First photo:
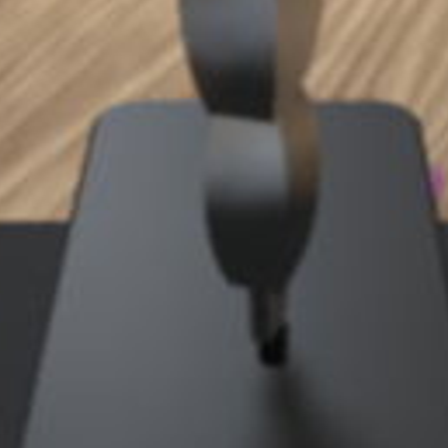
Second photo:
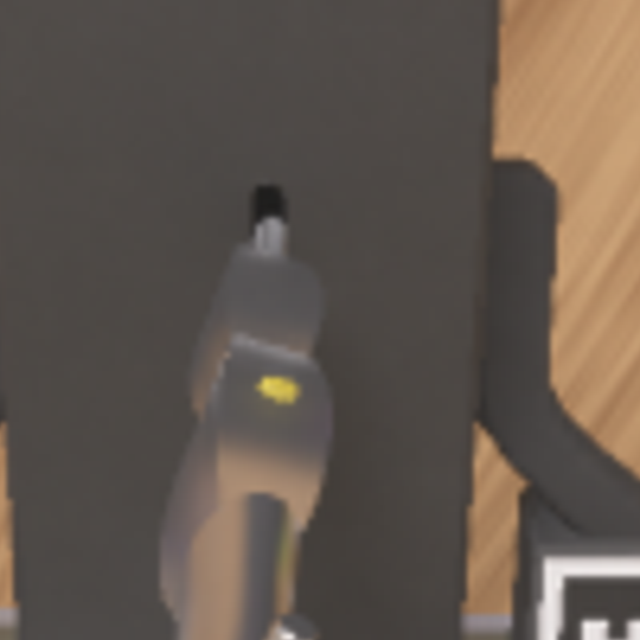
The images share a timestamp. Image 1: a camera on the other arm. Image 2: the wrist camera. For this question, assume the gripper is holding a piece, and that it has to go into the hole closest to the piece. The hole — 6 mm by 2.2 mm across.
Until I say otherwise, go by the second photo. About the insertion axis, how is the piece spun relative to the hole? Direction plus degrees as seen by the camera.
CW 19°
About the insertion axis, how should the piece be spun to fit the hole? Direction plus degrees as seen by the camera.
CCW 19°
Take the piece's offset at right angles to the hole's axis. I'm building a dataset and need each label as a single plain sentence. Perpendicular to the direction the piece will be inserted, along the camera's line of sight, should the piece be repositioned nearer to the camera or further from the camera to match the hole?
It should be repositioned nearer to the camera.
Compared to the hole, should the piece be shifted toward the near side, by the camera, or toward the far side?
Toward the near side, 0.8 mm.
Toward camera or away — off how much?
0.8 mm away from the camera.
